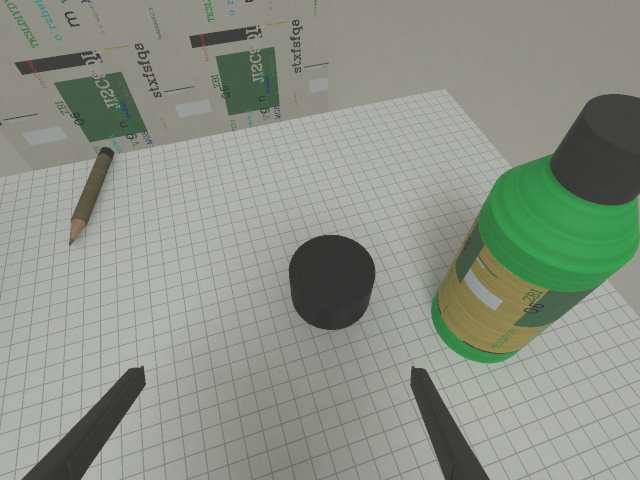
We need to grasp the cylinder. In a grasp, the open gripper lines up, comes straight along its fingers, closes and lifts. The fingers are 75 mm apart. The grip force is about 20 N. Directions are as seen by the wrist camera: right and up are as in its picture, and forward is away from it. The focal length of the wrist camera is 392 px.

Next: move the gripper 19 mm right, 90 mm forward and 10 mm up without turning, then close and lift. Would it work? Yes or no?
No

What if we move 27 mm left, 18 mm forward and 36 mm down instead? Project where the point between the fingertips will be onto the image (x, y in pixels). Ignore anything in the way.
[200, 466]

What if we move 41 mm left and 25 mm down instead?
[134, 463]
